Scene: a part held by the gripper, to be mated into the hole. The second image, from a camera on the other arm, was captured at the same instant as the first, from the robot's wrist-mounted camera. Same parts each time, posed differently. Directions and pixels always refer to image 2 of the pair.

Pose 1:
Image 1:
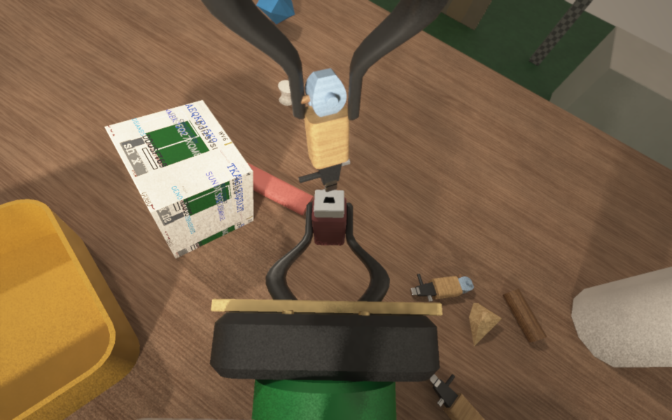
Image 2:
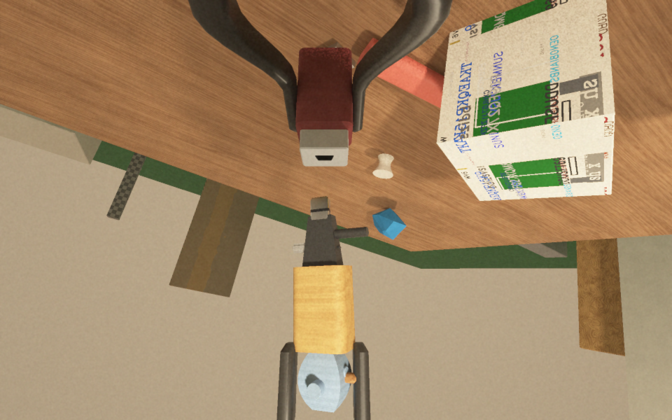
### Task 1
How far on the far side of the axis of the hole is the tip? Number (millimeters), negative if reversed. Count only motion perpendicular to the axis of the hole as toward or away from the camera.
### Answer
-3

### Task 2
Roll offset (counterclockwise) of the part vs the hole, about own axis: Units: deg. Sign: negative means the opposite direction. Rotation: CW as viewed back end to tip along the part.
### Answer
22

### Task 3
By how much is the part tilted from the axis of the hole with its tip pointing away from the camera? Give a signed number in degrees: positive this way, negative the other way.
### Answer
-6
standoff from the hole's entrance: 15 mm

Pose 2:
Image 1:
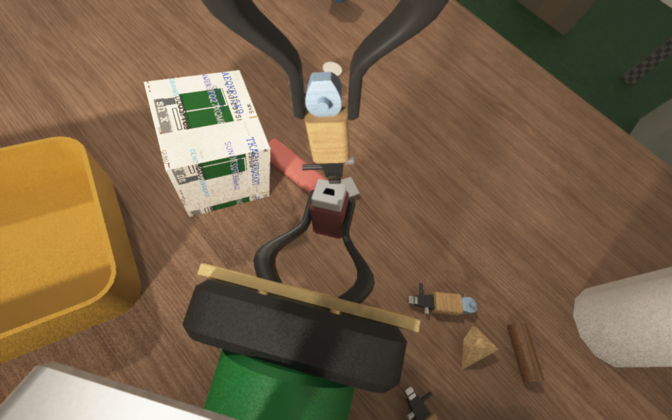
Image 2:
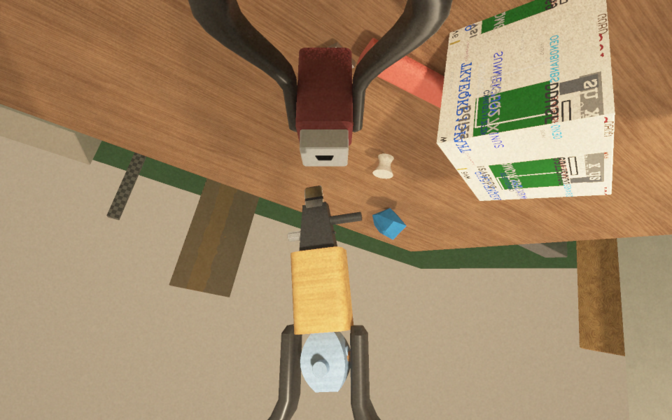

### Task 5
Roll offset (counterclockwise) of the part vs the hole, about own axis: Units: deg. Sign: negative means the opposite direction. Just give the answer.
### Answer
13

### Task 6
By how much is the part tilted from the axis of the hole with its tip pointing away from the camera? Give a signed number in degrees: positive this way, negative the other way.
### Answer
-1
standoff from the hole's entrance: 10 mm

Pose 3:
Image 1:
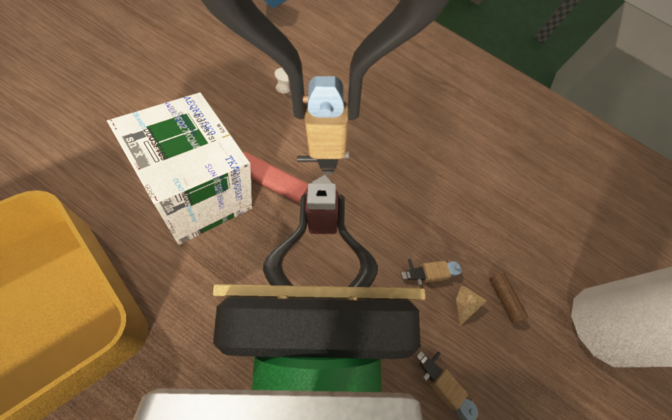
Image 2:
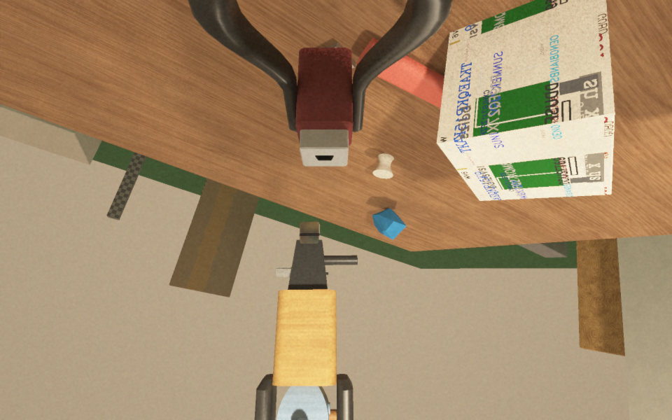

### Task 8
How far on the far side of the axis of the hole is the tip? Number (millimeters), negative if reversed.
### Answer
-1

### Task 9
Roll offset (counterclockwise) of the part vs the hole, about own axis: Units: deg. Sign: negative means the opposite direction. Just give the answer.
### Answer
1

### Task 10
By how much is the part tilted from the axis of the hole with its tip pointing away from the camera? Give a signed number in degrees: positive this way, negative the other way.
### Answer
5
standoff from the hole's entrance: 22 mm

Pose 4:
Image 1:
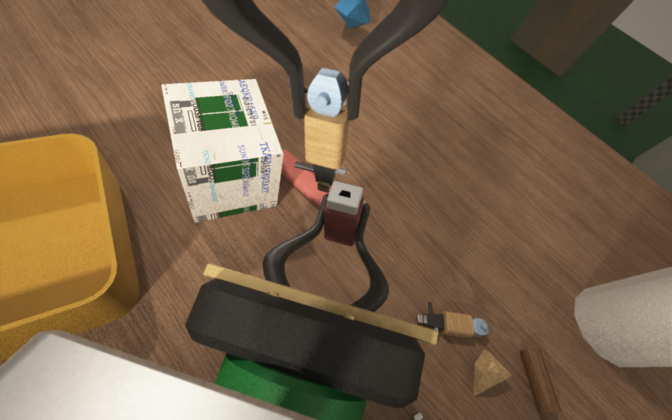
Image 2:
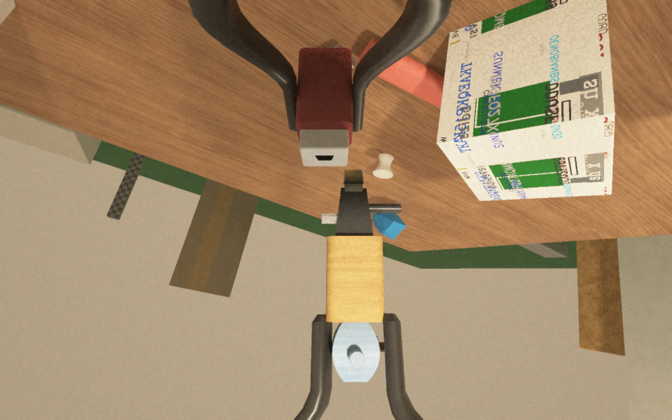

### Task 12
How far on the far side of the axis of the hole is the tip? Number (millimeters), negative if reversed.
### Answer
-6

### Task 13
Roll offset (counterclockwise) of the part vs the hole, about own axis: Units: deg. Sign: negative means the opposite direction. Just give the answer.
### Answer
-1

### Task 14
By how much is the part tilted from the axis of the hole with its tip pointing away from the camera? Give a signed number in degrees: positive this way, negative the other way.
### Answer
-5
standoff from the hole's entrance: 7 mm
